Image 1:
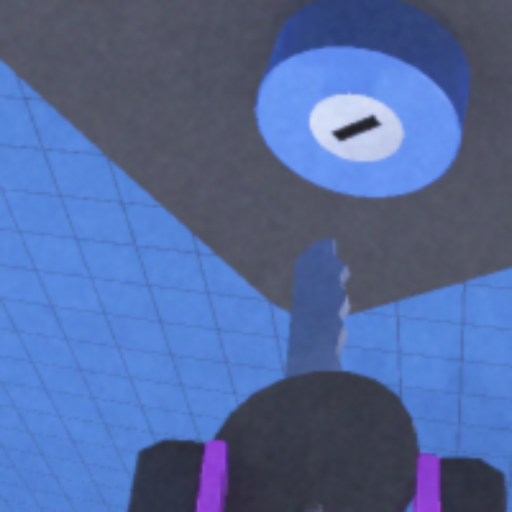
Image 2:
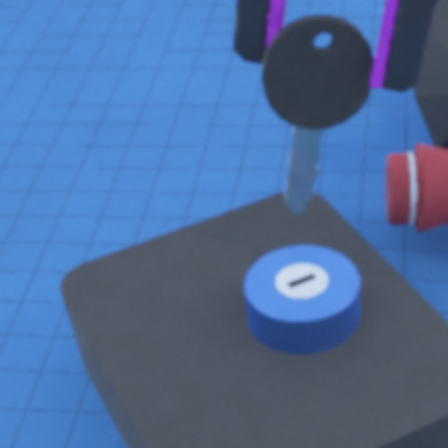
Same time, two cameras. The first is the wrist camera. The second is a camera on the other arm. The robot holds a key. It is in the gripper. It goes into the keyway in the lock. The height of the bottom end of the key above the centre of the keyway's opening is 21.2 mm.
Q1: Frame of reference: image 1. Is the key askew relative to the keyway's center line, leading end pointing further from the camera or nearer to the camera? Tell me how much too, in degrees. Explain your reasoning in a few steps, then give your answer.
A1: If it were straight, the key would be seen about 52° from end-on
It's seen about 46° from end-on
Its back end leans 52 - 46 = 6° nearer to the camera, so its leading end points further from the camera
Answer: Further, 6 deg
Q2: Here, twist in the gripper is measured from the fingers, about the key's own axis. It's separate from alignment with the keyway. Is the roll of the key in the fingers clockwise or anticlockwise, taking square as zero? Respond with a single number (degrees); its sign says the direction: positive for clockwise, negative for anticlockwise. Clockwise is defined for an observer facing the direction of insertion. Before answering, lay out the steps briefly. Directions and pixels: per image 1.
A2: Across its leading end, its midline runs from [318, 245] to [334, 242]
Square in the fingers, that would run from [318, 243] to [335, 244]
So it's rolled about 17° anticlockwise
Answer: -17
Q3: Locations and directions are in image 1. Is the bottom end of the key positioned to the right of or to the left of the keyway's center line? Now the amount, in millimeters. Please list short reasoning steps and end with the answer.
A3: Leading end at [326, 244], keyway at [356, 128]
Gap along the axis ≈ 21.2 mm
Pushed straight in, it lands at [356, 128]
Its miss has a component of 0.6 px to the right
Scale that way ≈ 7.1 px/mm
Offset = 0.6 / 7.1 = 0.1 mm
Answer: Right, 0.1 mm
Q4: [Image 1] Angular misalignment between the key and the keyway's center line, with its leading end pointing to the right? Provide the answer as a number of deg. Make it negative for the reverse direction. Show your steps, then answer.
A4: Leading end at [326, 244]
30 mm back along its center line: [313, 437]
If it were straight, that would be at [273, 446]
The difference has a component of 36.0 px to the right
At about 8.88 px/mm, that's 36.0 / 8.88 = 4.1 mm
Its back end leans asin(4.1 / 30) = 8° that way, so its leading end points to the left
Answer: -8
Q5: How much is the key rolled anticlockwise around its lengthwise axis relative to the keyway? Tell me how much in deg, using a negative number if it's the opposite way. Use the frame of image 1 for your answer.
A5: -22
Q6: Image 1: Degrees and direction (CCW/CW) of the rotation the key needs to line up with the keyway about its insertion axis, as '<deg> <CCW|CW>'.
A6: 22 CCW
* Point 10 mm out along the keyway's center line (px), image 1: [342, 180]
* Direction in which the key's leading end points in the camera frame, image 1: [0.06, -0.69, 0.72]
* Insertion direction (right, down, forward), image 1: [0.21, -0.75, 0.63]
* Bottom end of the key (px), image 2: [298, 211]
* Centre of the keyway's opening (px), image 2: [301, 280]
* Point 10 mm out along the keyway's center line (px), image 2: [300, 249]
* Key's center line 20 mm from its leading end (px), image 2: [309, 133]
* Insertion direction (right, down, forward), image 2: [0.05, 0.67, 0.74]
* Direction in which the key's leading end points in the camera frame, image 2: [-0.11, 0.71, 0.69]
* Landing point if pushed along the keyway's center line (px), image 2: [302, 280]
